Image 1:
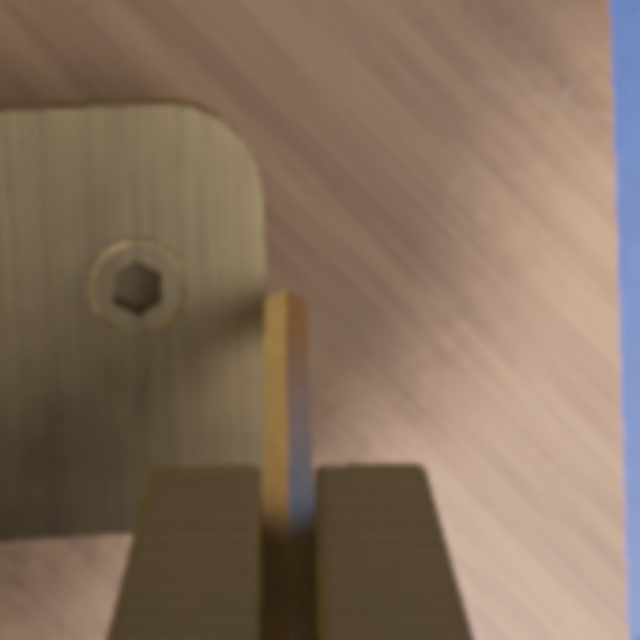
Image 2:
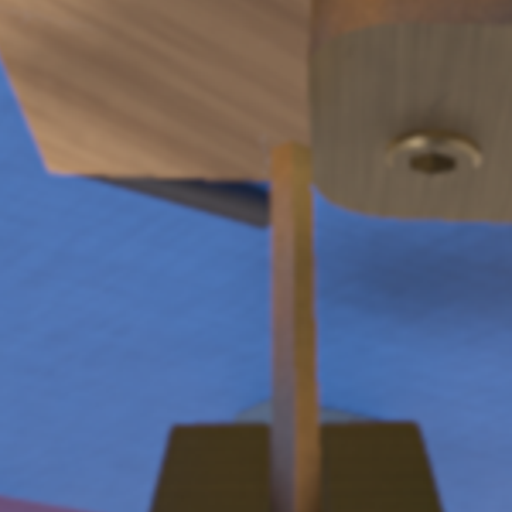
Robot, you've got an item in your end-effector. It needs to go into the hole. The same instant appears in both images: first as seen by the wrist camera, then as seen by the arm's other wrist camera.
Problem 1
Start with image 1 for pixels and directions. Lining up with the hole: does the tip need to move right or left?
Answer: Left
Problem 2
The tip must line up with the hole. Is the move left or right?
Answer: Left
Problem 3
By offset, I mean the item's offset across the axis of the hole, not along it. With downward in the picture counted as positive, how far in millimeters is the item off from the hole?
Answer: +2 mm
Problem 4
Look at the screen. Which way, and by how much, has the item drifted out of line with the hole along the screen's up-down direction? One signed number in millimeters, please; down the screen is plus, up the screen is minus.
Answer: +2 mm
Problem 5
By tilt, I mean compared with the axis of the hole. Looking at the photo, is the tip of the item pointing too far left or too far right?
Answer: It's pointing too far right.
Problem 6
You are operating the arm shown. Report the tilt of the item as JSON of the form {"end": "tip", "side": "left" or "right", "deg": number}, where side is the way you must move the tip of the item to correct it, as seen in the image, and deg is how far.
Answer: {"end": "tip", "side": "left", "deg": 3}
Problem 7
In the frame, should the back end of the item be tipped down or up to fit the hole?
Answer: up
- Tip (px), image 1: [285, 309]
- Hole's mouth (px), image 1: [137, 288]
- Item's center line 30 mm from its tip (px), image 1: [289, 578]
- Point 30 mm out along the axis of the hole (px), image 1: [121, 374]
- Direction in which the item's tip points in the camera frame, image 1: [0.00, -0.40, 0.92]
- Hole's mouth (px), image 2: [433, 163]
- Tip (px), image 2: [291, 154]
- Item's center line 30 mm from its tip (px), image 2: [295, 503]
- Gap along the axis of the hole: 1 mm
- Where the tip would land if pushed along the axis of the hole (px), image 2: [292, 147]
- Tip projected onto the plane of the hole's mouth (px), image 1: [285, 307]
